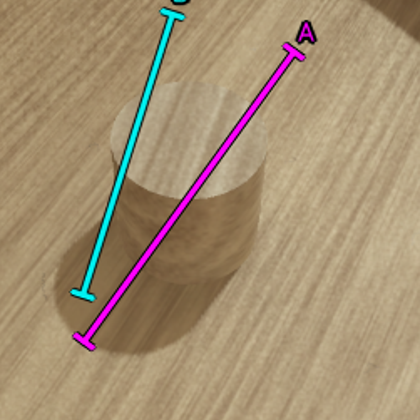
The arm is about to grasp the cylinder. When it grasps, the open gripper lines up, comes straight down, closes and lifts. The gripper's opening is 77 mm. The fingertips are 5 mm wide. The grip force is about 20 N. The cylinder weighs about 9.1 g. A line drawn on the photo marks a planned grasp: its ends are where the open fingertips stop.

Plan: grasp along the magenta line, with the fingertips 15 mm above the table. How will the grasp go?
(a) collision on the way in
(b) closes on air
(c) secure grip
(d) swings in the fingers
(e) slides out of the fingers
c
